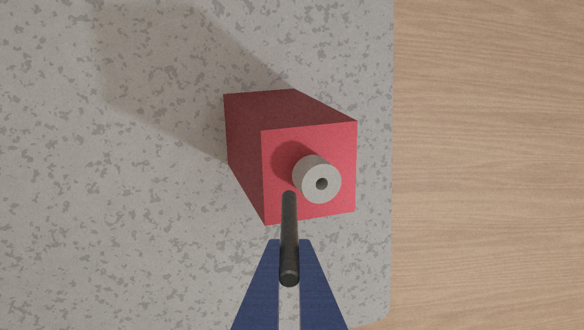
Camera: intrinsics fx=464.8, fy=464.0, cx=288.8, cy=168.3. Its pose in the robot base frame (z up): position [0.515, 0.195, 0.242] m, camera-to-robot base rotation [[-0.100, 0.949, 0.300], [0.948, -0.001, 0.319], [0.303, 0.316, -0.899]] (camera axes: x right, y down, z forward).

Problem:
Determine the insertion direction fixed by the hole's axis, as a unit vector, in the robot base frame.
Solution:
[0.00, 0.00, -1.00]
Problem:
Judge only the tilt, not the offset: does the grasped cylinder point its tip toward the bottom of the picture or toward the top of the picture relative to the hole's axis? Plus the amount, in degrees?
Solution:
Up, 3°
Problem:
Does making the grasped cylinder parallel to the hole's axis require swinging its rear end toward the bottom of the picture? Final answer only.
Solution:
No
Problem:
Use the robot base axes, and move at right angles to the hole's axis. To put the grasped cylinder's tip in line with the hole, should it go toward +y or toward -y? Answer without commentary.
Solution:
+y
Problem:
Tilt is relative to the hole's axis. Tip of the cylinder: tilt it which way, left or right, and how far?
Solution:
18° to the left
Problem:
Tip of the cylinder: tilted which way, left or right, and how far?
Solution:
18° to the right
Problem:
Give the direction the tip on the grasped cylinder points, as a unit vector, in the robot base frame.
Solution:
[-0.09, 0.29, -0.95]
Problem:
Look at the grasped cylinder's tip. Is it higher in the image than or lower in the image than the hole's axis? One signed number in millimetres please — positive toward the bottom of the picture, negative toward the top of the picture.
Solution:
-8.5
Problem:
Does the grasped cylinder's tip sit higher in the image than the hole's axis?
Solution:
Yes
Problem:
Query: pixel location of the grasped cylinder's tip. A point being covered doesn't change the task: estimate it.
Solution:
(289, 196)
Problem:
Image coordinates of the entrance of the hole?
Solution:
(321, 184)
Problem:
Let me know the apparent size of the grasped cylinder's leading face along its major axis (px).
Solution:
12 px
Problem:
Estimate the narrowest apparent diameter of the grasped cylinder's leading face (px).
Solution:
11 px
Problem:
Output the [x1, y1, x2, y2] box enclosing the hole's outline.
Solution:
[315, 177, 327, 190]
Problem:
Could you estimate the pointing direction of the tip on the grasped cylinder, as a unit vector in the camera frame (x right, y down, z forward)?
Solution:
[0.00, -0.38, 0.92]
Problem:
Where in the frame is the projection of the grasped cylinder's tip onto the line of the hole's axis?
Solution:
(348, 209)
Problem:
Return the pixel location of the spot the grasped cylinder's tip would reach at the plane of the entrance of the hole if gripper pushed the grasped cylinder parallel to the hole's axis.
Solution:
(269, 171)
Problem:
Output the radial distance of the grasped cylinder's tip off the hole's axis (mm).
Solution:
25.8 mm
